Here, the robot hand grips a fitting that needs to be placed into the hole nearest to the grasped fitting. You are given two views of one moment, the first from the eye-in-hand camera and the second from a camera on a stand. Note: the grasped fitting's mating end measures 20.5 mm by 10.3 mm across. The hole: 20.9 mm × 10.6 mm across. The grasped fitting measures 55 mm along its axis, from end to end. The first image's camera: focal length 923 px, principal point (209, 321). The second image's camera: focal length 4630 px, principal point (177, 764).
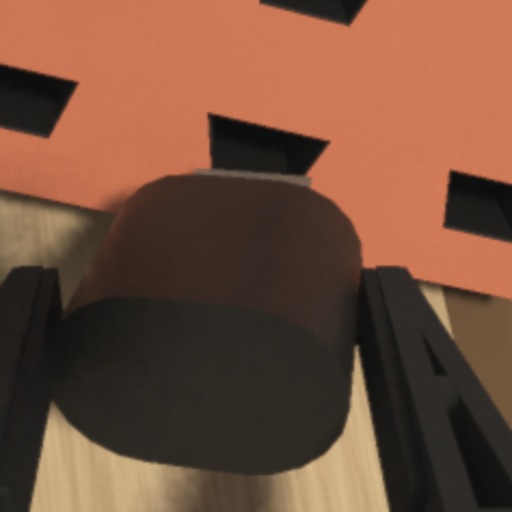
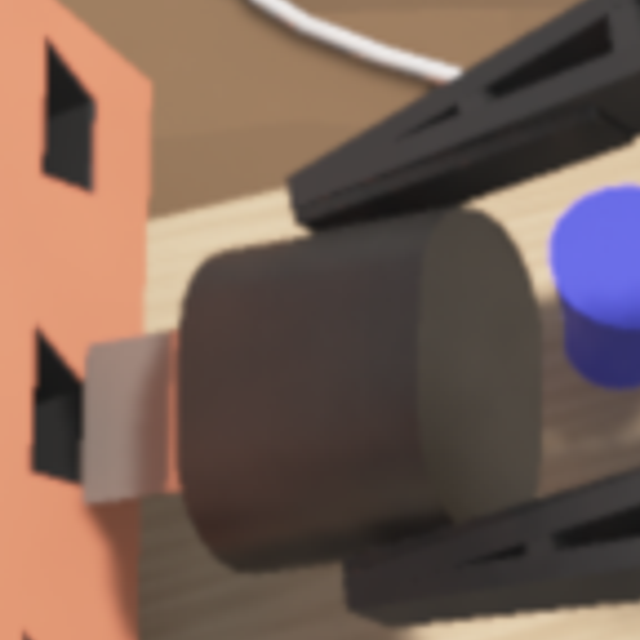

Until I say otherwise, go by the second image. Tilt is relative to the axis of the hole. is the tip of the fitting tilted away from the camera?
yes
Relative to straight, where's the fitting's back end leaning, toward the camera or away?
It's leaning toward the camera.
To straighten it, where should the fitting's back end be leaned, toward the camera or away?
It should be leaned away from the camera.
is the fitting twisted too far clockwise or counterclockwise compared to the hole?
counterclockwise
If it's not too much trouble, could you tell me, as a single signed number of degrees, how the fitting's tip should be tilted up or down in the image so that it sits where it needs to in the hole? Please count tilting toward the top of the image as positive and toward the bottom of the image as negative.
-9°
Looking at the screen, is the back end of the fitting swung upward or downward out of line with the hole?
downward
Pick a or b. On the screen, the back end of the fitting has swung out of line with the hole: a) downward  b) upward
a
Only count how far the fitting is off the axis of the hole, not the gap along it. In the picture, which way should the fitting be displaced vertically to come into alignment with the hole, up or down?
Up
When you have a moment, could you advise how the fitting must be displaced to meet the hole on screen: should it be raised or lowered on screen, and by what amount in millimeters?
Raised, 3.9 mm
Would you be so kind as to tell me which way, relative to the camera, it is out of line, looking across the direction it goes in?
Away from the camera
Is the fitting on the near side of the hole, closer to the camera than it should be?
No
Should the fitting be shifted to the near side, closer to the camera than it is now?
Yes
